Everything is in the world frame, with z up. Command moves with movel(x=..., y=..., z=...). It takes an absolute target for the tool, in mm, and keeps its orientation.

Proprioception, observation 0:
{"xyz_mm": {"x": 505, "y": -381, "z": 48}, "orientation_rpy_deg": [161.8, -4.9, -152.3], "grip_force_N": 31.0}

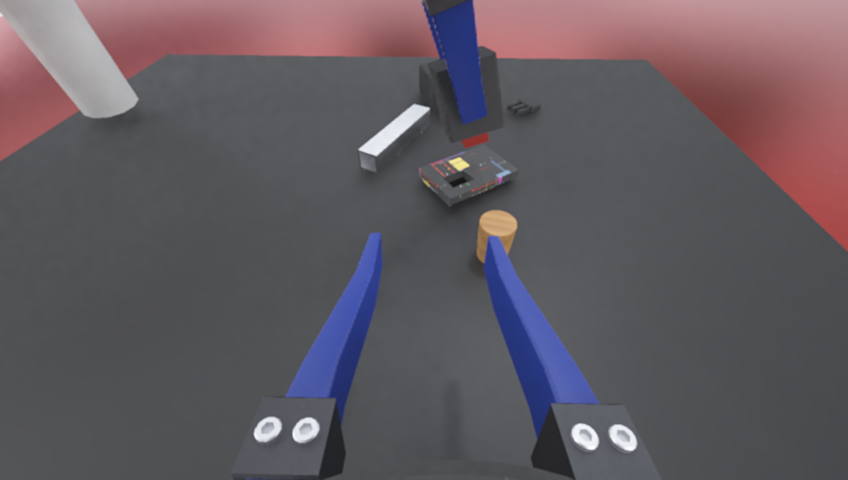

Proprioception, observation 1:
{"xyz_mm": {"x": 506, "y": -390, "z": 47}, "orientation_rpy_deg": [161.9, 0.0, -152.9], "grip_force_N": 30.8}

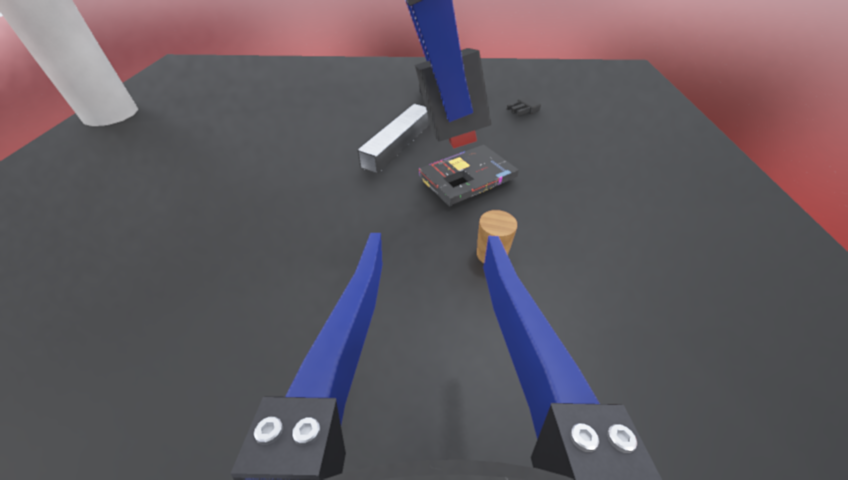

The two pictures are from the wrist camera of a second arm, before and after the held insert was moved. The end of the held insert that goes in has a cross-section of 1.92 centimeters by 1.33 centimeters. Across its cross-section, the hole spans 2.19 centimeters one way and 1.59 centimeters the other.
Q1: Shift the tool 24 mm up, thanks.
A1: movel(x=506, y=-390, z=71)
